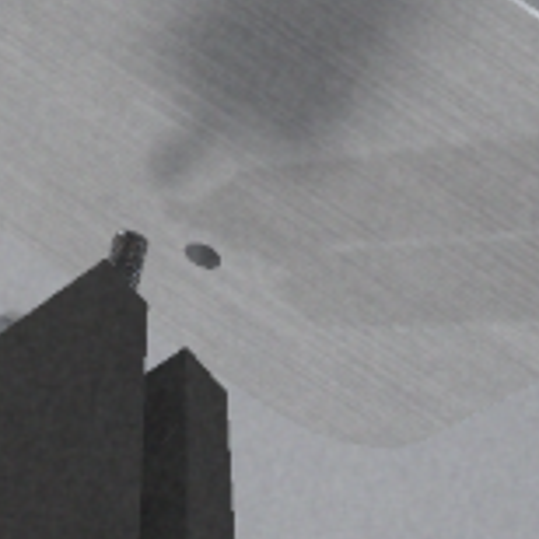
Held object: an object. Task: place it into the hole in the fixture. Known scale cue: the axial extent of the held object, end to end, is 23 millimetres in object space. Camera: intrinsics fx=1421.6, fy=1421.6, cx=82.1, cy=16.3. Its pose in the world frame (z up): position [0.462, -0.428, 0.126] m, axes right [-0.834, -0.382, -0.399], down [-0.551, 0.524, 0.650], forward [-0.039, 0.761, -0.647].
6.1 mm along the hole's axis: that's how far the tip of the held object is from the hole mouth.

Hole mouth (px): [202, 255]
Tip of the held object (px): [131, 238]
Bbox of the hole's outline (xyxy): [184, 242, 221, 268]
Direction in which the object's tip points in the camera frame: [0.24, -0.79, 0.56]
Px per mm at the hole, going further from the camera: 4.1
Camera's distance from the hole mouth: 20.1 cm
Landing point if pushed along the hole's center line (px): [148, 204]
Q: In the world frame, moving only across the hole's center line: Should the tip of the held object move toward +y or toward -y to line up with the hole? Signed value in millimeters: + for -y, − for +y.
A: -3
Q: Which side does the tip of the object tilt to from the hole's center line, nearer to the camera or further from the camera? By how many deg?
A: Unclear from this view: somewhere between 13° nearer and 15° further. I'd look again from closer, or from another side.
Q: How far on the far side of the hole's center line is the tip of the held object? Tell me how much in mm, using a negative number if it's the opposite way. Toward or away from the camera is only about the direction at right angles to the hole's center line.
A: -5
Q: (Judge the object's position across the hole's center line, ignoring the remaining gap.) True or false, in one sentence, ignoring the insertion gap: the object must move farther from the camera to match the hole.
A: True, it must move farther from the camera.
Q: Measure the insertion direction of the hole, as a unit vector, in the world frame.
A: [0.00, 0.00, -1.00]
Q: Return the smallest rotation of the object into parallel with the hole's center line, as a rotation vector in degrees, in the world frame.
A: [4, 12, 0]
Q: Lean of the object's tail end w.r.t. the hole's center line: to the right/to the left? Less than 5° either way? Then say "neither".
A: Right
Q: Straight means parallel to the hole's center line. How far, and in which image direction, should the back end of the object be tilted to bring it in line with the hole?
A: 11° to the left
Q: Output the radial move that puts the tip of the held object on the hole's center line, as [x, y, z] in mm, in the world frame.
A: [-10.6, 3.1, 0.0]
